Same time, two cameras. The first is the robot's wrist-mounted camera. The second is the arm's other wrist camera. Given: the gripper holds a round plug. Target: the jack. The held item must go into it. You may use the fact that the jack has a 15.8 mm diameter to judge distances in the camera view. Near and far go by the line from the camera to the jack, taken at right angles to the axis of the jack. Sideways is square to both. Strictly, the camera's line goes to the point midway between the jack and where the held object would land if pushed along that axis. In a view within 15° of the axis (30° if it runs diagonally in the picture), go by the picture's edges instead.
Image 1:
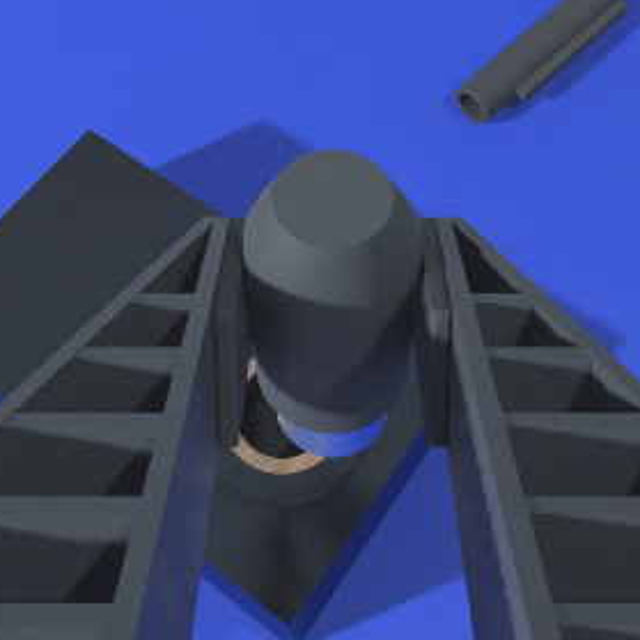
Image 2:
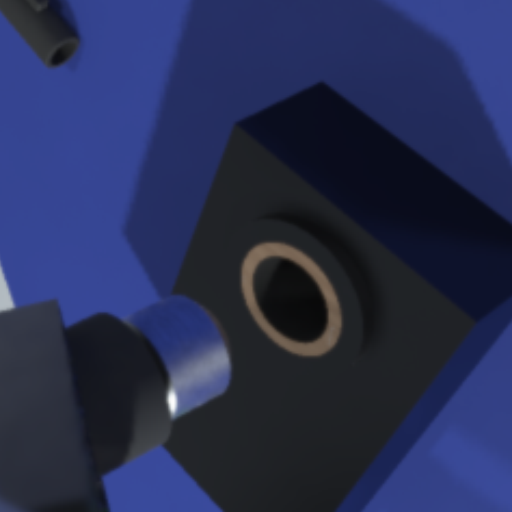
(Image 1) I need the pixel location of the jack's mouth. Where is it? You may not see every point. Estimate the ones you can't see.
(283, 409)
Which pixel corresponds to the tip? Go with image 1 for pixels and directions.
(332, 410)
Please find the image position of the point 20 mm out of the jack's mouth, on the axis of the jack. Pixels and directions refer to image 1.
(276, 363)
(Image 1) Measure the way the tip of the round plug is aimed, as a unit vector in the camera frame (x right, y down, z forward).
[0.00, 0.67, 0.75]
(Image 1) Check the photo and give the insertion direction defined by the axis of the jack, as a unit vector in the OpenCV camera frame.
[0.02, 0.58, 0.82]
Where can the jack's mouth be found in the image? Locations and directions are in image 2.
(289, 299)
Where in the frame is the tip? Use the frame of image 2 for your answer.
(206, 338)
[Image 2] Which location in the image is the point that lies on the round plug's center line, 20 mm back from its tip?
(90, 397)
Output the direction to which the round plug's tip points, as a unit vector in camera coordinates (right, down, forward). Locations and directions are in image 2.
[0.85, -0.35, 0.40]
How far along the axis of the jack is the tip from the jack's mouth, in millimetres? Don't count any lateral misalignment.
27.6 mm
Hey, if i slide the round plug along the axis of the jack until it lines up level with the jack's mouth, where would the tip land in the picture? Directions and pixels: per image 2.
(329, 261)
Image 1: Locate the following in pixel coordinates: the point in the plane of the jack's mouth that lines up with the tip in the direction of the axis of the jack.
(335, 470)
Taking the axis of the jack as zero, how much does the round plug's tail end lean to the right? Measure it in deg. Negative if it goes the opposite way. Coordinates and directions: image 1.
2
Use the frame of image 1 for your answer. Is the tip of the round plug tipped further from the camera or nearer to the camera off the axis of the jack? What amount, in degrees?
Nearer, 6°
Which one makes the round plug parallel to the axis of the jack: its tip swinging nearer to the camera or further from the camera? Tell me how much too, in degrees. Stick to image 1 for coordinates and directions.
Further, 6°
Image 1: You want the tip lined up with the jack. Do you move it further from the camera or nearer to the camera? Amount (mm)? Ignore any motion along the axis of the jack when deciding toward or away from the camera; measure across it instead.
Further, 10.7 mm
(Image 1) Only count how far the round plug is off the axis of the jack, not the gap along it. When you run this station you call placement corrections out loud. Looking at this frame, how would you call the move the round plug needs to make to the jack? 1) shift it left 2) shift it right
1
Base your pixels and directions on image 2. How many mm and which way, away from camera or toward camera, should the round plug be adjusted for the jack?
12.8 mm away from the camera.
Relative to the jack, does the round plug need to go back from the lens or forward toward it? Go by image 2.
Back from the lens, 12.8 mm.
